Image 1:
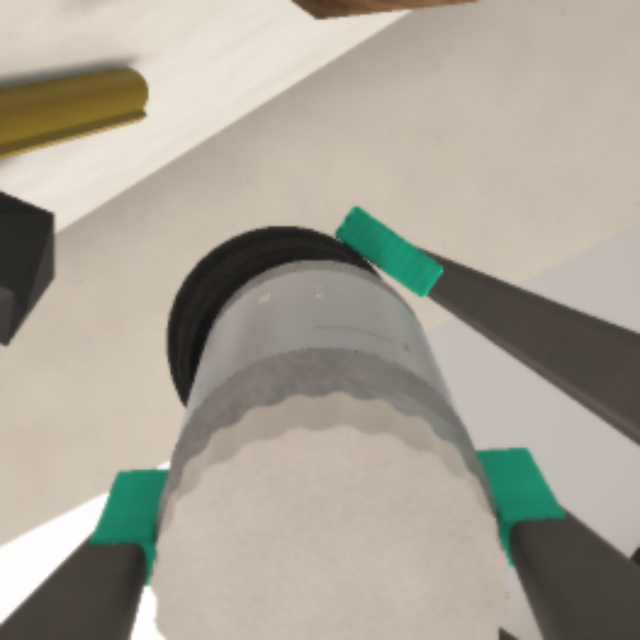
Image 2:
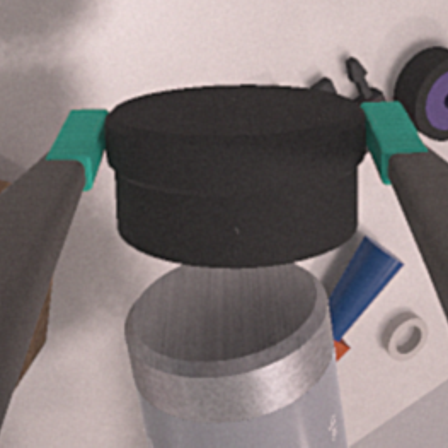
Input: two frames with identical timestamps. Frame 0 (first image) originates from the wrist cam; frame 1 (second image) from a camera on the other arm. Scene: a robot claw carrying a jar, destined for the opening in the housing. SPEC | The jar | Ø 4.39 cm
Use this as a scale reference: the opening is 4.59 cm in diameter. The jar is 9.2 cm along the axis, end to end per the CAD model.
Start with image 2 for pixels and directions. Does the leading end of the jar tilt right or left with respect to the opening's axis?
left

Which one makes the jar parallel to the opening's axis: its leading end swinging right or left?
right

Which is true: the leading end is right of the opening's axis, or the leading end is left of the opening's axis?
left

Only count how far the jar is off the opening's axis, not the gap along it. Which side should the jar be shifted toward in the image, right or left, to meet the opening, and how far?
Right, 3.2 mm

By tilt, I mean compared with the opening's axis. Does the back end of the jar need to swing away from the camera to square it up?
No

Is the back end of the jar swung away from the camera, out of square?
Yes

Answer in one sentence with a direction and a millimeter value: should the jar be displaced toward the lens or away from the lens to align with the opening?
It should be displaced 2.2 mm toward the lens.

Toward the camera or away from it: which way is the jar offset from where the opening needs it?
Away

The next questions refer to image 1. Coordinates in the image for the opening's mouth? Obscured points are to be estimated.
(298, 364)

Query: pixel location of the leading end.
(316, 368)

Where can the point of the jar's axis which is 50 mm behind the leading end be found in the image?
(321, 463)

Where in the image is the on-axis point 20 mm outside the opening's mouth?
(316, 390)

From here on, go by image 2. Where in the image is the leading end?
(223, 300)

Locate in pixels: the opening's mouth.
(236, 220)

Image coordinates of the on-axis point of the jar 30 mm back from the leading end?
(244, 419)

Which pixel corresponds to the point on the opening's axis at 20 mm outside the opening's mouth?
(239, 312)

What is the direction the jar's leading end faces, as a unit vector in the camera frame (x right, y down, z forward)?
[-0.16, -0.96, -0.24]

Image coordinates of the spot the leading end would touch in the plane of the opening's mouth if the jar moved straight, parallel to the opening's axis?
(221, 217)

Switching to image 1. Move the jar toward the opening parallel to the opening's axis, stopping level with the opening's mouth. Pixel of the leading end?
(299, 346)
